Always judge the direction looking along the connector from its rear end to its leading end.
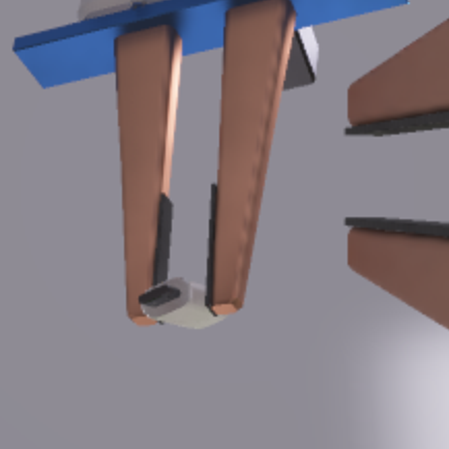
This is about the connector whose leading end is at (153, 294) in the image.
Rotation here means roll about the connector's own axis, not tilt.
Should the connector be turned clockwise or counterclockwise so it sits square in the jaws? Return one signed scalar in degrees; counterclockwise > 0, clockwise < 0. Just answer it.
+14.1
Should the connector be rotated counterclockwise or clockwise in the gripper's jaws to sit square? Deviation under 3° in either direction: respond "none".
Counterclockwise
